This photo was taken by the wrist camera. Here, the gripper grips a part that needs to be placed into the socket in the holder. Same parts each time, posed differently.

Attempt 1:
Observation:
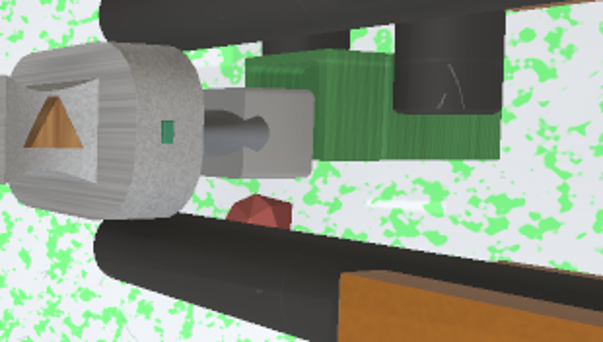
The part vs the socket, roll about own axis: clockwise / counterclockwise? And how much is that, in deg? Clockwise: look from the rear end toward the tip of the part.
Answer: 0°

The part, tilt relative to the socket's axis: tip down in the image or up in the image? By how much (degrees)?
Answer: 0°

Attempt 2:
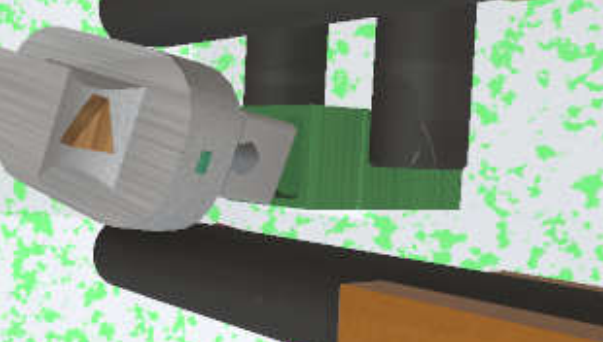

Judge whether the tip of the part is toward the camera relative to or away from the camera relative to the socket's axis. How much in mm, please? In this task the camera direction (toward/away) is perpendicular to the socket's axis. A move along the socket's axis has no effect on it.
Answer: 0 mm

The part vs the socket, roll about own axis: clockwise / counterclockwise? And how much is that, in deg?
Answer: 14° clockwise

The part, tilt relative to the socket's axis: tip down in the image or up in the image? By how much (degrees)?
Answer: 5° down

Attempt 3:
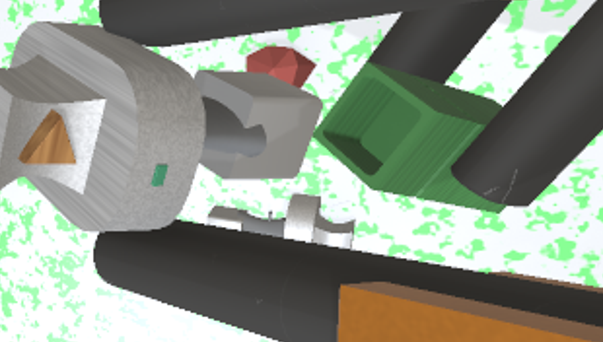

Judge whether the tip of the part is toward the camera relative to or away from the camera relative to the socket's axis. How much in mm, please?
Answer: 5 mm toward

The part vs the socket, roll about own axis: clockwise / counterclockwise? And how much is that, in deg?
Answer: 13° counterclockwise

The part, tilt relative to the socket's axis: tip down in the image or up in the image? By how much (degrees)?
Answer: 9° up

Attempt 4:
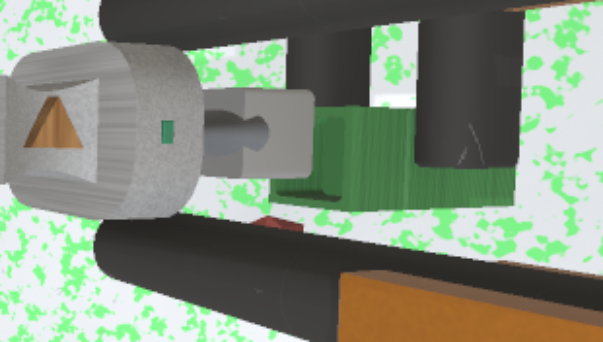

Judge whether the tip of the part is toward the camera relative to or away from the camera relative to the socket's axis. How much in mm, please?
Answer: 3 mm toward

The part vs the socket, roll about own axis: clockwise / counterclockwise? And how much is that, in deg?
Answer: 0°

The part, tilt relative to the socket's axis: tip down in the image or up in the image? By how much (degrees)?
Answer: 0°

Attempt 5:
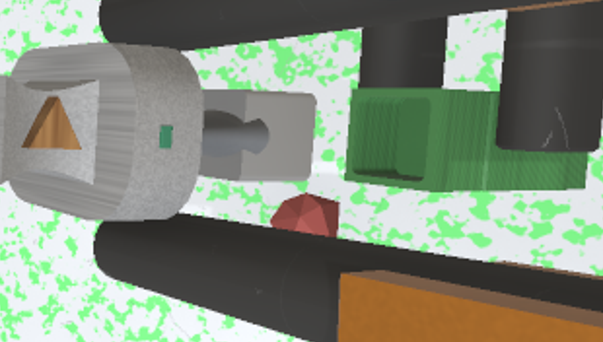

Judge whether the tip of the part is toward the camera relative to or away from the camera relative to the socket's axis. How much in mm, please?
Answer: 0 mm

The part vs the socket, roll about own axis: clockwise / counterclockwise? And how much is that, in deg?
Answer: 0°

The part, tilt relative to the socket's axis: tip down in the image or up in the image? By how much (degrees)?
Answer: 0°

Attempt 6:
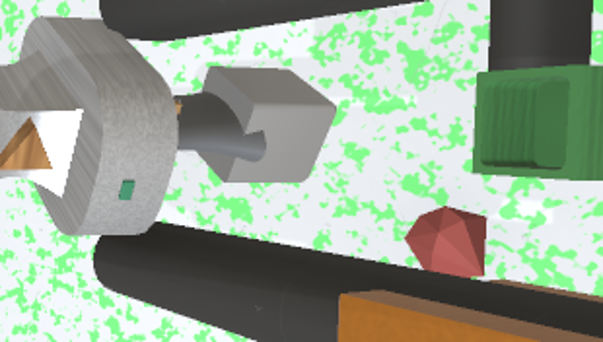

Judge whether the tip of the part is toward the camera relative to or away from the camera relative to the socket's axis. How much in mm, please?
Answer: 8 mm away

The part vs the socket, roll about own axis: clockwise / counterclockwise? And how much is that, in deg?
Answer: 29° clockwise

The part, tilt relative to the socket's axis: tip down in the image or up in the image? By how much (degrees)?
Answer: 0°

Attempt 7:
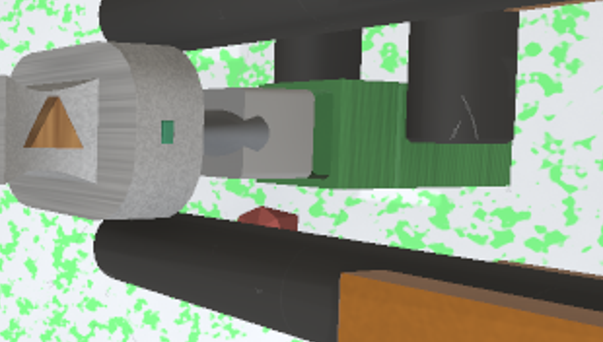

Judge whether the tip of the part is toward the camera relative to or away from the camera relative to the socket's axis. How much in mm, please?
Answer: 0 mm

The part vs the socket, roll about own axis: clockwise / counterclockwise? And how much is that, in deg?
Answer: 0°

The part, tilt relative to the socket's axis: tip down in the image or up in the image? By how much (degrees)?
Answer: 0°

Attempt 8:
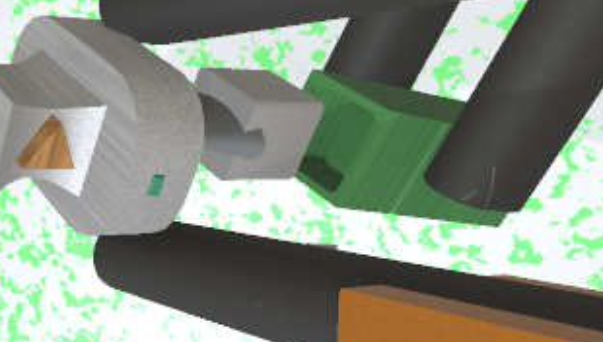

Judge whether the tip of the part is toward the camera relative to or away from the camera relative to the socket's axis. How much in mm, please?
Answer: 2 mm away

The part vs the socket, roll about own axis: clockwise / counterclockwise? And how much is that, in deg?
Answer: 1° clockwise

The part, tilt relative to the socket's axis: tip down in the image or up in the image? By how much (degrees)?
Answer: 7° up
